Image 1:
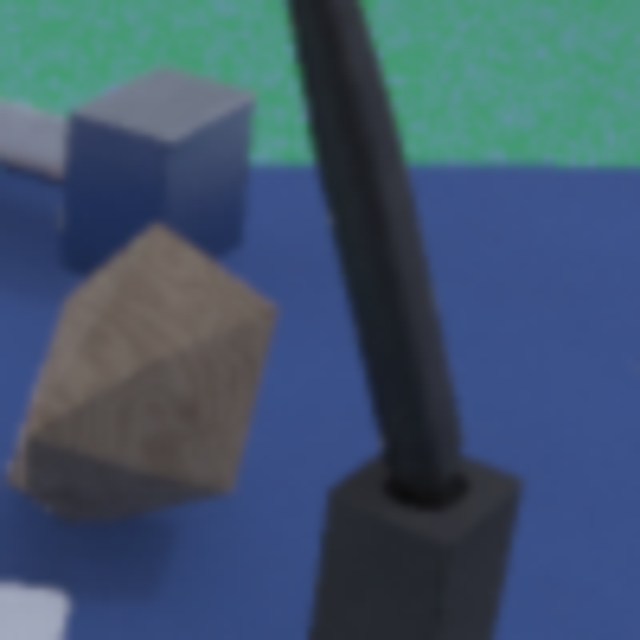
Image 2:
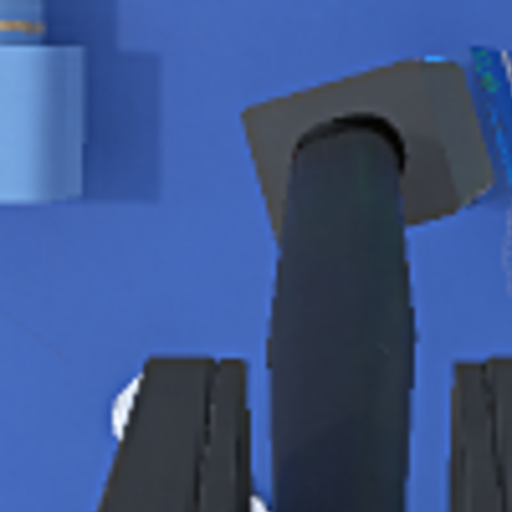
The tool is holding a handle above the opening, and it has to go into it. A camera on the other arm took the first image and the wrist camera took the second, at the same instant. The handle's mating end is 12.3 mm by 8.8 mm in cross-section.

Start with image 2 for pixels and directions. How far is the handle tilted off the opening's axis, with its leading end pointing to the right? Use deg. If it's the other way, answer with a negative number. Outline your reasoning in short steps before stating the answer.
Leading end at (343, 161)
50 mm back along its center line: (341, 353)
If it were straight, that would be at (216, 197)
The difference has a component of 117.0 px to the right
At about 12.22 px/mm, that's 117.0 / 12.22 = 9.6 mm
Its back end leans asin(9.6 / 50) = 11° that way, so its leading end points to the left
So: -11
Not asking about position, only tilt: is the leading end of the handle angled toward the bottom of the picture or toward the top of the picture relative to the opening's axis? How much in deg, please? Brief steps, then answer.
Leading end at (343, 161)
50 mm back along its center line: (341, 353)
If it were straight, that would be at (216, 197)
The difference has a component of 156.9 px toward the bottom of the picture
At about 12.67 px/mm, that's 156.9 / 12.67 = 12.4 mm
Its back end leans asin(12.4 / 50) = 14° that way, so its leading end points toward the top of the picture
So: up, 14°
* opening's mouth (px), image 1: (427, 486)
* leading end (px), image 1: (429, 478)
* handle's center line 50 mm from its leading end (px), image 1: (349, 111)
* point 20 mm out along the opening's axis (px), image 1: (448, 348)
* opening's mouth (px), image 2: (348, 160)
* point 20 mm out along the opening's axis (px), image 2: (309, 171)
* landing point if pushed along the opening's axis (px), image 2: (345, 160)
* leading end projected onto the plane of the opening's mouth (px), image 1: (428, 485)
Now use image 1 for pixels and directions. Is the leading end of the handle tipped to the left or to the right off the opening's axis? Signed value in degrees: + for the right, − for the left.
18
